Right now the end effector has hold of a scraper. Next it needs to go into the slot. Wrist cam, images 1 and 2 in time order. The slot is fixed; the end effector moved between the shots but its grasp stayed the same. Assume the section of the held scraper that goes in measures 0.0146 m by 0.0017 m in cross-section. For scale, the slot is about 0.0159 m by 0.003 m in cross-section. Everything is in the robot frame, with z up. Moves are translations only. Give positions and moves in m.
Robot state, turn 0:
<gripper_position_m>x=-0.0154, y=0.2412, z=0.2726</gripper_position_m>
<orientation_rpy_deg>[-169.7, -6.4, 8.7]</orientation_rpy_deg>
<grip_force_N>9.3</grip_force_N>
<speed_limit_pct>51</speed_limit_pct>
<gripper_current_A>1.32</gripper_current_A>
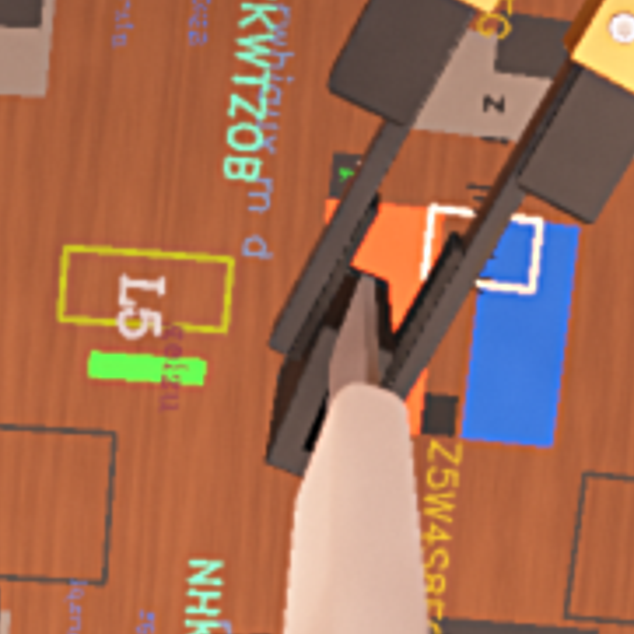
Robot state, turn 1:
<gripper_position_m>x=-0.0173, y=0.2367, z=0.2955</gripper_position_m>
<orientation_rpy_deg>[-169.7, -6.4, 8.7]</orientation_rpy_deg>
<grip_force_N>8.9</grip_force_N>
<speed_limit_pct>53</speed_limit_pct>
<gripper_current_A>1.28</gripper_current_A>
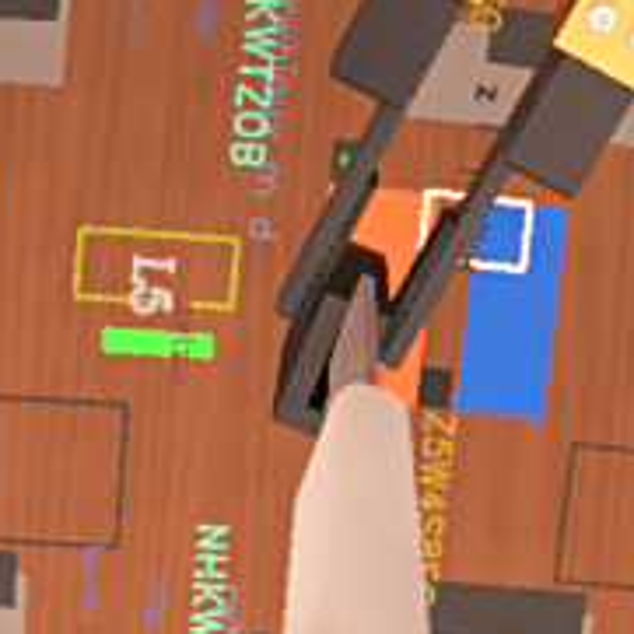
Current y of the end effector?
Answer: 0.2367 m
